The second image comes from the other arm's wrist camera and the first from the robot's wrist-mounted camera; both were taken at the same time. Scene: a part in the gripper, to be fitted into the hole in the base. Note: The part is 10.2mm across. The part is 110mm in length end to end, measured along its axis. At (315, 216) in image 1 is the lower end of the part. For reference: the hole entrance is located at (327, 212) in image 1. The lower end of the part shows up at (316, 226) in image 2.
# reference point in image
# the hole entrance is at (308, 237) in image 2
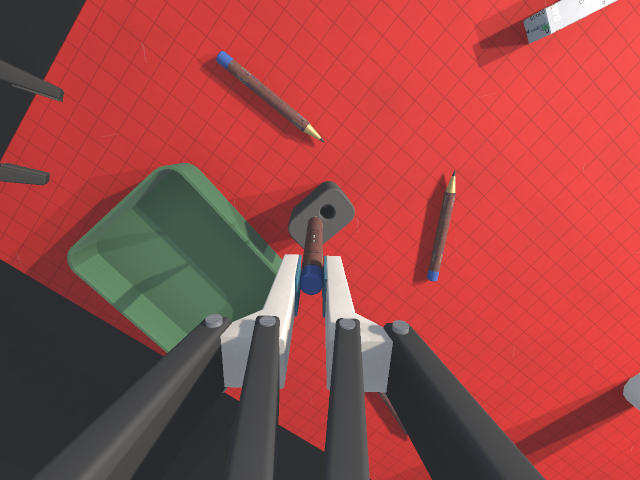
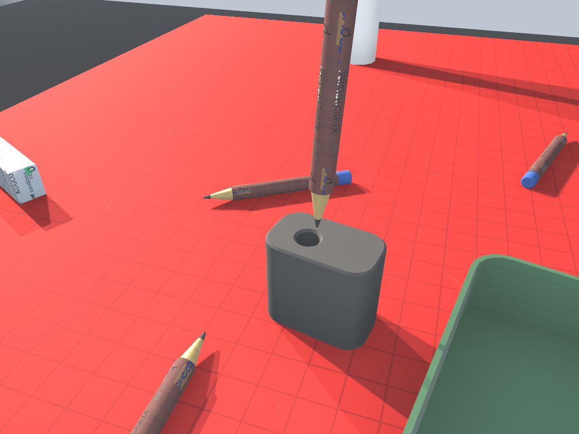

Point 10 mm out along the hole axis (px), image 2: (308, 220)
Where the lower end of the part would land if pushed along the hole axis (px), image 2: (315, 249)

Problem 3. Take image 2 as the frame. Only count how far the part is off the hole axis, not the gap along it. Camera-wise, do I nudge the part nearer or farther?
farther

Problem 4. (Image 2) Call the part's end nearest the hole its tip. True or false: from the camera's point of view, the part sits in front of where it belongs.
True
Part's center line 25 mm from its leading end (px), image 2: (322, 178)
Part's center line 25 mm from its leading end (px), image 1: (314, 225)
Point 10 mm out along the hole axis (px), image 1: (327, 215)
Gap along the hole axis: 12.8 mm
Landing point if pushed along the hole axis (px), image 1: (315, 212)
